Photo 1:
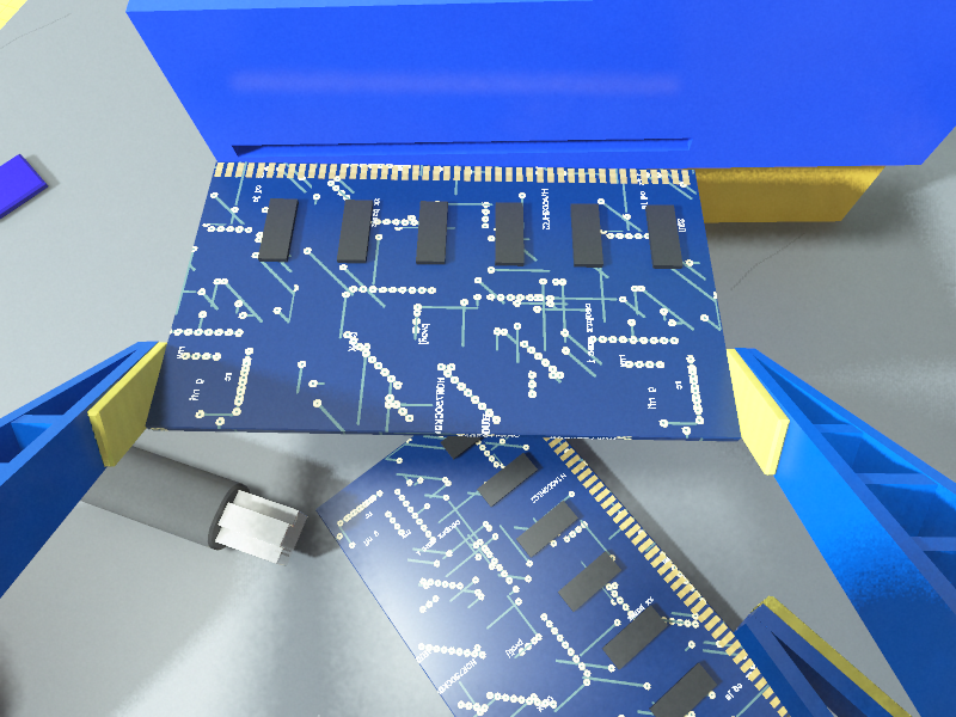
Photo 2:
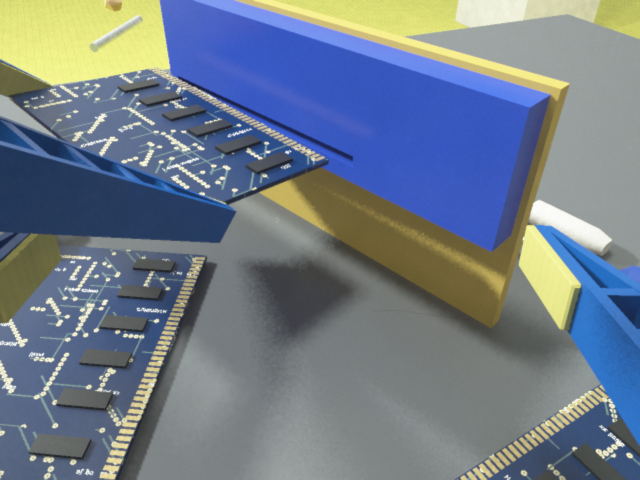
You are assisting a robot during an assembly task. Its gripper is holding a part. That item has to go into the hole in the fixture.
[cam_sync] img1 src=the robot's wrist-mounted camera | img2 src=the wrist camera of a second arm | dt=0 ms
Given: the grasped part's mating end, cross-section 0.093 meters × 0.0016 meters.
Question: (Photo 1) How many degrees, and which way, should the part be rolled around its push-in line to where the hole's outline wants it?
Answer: 2° counterclockwise.
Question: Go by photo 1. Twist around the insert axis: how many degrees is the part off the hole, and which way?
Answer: 2°, clockwise
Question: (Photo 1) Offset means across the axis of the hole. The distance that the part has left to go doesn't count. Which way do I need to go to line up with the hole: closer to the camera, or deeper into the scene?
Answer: Deeper into the scene.
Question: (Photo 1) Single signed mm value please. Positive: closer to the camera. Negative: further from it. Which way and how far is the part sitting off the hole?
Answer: 5
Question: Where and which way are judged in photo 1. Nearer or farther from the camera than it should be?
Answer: nearer
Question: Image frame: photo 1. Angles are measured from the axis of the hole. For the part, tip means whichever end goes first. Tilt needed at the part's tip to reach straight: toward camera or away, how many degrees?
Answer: Toward, 5°
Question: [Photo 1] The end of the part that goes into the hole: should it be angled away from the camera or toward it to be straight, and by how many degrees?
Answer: Toward the camera, 5°
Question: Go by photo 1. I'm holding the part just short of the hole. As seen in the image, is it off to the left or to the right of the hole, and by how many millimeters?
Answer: To the left, 1 mm
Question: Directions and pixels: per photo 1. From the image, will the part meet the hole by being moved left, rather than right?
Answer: No
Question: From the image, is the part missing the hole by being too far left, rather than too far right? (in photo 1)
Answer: Yes
